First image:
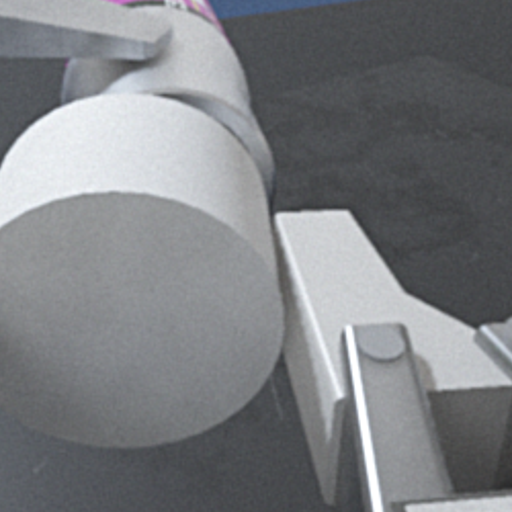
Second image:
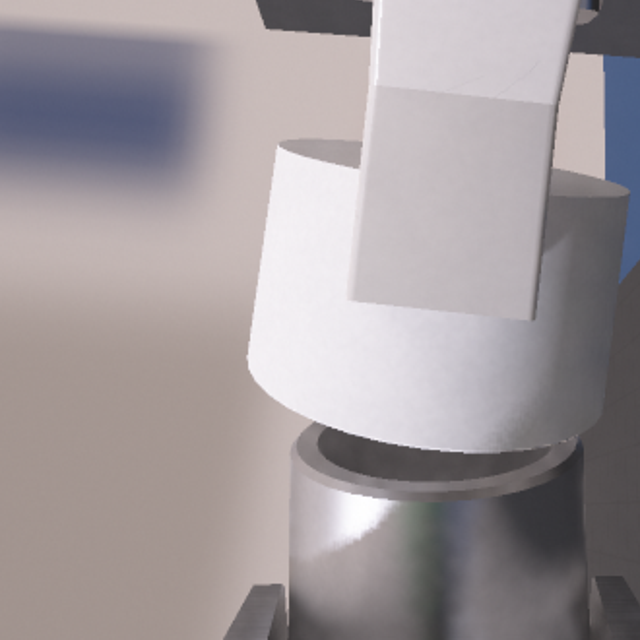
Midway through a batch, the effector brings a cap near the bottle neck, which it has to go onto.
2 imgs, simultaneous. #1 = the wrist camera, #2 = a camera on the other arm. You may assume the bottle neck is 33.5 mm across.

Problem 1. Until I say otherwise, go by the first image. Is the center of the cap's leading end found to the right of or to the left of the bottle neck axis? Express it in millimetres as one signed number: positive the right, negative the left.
-6.0

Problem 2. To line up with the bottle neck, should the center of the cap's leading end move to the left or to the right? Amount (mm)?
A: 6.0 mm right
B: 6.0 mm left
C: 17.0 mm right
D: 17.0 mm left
A

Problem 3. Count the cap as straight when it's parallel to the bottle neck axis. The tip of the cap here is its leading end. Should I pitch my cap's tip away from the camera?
Yes.

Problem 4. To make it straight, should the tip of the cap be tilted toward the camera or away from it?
The tip should be tilted 8° away from the camera.

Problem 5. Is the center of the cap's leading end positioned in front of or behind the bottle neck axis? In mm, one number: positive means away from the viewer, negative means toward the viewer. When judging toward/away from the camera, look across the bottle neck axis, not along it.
-1.6

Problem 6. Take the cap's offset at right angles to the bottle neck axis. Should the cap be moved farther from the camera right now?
Yes

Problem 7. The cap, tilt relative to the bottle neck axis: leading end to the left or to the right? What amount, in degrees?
Right, 6°

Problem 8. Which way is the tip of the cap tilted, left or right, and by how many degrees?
Right, 6 degrees

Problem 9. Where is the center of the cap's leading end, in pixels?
(130, 213)

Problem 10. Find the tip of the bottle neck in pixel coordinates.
(169, 192)

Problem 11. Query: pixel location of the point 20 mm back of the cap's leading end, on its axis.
(120, 312)

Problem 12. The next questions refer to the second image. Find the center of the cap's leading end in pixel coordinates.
(425, 372)

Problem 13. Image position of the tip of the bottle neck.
(436, 435)

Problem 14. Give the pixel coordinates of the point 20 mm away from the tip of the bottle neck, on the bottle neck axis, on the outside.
(434, 258)

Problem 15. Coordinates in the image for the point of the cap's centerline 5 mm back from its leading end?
(431, 326)

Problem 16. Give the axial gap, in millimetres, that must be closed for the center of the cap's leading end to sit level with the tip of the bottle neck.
8.6 mm

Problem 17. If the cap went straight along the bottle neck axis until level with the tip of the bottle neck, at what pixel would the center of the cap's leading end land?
(426, 454)

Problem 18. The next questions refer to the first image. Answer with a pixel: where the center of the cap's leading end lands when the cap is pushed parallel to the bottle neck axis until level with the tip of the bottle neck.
(129, 187)
